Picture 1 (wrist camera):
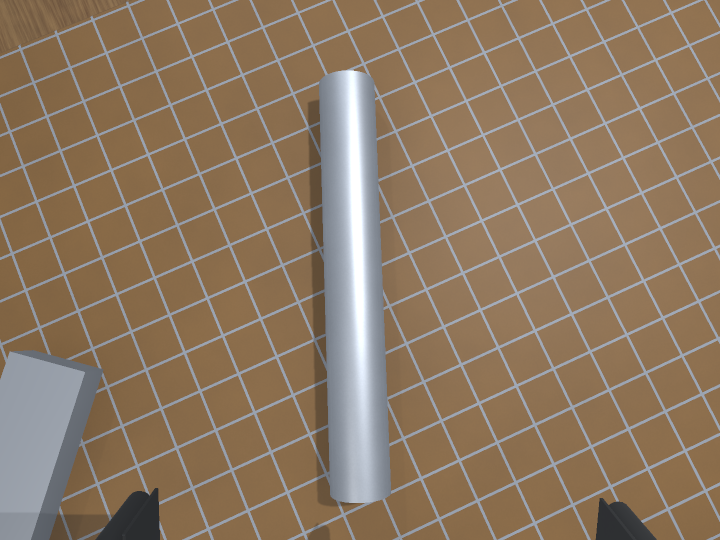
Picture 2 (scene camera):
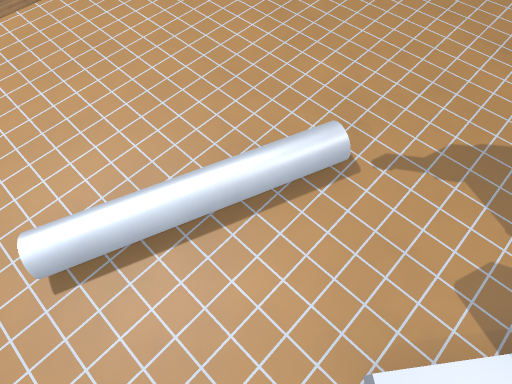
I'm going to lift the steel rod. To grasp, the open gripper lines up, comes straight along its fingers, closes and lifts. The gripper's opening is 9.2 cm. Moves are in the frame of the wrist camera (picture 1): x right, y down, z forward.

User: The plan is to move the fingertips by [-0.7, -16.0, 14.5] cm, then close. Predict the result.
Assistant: The fingers miss it, and close on air.

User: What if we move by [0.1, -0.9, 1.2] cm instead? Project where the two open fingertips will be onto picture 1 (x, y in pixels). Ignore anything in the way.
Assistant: [182, 460] and [573, 469]

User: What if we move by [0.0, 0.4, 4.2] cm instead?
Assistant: [215, 469] and [529, 476]

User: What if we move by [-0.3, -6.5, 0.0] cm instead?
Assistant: [144, 215] and [580, 225]

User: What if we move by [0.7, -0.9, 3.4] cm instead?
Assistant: [233, 431] and [566, 438]
